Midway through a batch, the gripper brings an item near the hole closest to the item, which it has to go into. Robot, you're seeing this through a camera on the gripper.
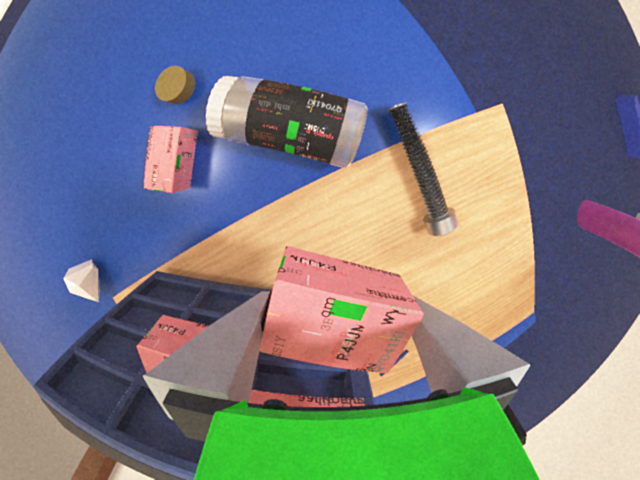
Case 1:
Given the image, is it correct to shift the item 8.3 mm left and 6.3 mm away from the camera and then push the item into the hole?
No. Tilt the item's rear end 9.0° left, pivoting on its leading end. Then make that move, and guide it straight in.
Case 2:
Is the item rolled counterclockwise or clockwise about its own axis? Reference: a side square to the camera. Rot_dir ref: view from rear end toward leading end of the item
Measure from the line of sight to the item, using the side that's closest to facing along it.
counterclockwise
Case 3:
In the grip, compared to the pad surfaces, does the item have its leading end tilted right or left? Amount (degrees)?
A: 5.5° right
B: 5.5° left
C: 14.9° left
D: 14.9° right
C
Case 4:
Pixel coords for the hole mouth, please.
(301, 386)
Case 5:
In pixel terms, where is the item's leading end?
(325, 340)
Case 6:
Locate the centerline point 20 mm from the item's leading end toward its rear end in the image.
(339, 306)
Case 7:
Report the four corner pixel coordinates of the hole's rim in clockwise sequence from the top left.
(258, 361), (346, 369), (352, 411), (247, 402)
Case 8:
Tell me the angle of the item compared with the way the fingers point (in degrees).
89.6
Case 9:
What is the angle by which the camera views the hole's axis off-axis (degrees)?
38.8
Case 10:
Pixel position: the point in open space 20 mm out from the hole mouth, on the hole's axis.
(304, 363)
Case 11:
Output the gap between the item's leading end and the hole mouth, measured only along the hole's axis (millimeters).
43.5
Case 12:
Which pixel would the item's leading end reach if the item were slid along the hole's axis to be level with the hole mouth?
(314, 397)
